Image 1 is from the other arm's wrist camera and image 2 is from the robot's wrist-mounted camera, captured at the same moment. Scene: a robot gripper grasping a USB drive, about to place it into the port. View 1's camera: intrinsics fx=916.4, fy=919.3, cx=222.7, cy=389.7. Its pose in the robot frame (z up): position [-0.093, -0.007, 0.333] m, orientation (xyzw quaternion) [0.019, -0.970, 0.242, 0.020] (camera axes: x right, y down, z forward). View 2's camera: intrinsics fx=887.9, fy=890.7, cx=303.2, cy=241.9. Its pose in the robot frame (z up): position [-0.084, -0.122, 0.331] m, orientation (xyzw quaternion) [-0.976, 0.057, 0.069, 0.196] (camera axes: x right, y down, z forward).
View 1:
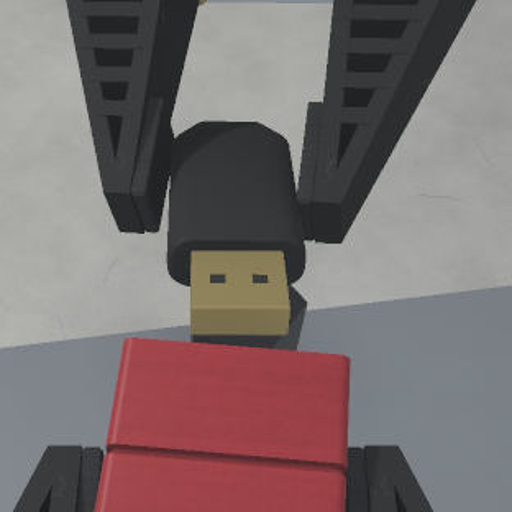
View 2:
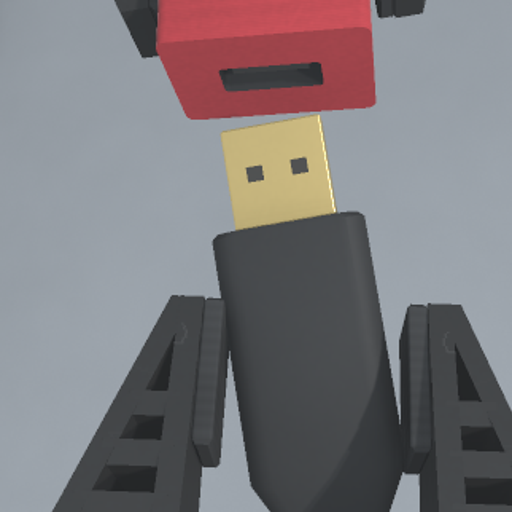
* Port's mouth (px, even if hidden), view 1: (235, 385)
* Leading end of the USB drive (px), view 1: (239, 321)
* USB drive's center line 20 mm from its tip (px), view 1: (234, 230)
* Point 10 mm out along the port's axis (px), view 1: (242, 314)
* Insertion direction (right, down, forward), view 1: [-0.10, 0.88, -0.47]
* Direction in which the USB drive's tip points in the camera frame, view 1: [0.02, 0.68, -0.74]
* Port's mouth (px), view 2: (271, 77)
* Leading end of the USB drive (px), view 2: (271, 125)
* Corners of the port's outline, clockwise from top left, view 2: (217, 69), (320, 61), (324, 84), (225, 92)
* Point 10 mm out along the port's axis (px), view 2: (272, 148)
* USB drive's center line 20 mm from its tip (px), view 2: (298, 291)
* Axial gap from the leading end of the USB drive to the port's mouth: 7.8 mm
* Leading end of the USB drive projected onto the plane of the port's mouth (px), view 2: (271, 69)
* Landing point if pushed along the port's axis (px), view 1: (234, 378)
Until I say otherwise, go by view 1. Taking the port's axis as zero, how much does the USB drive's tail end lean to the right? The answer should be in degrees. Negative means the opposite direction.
-6
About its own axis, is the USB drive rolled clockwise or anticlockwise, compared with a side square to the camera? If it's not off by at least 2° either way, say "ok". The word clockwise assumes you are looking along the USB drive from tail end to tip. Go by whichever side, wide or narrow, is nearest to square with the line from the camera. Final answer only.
Anticlockwise
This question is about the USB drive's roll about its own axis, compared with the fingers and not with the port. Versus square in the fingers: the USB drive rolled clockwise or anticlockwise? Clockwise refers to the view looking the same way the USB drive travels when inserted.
Anticlockwise
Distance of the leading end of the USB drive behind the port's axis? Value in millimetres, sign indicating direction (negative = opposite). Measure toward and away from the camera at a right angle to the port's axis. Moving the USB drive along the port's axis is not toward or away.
-1.7
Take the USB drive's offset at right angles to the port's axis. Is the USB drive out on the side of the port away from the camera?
No
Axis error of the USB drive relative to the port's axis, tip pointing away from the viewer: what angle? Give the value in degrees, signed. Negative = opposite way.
-19
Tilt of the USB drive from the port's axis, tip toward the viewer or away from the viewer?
Toward
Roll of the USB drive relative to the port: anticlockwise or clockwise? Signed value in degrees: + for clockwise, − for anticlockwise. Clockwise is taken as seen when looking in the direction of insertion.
-1
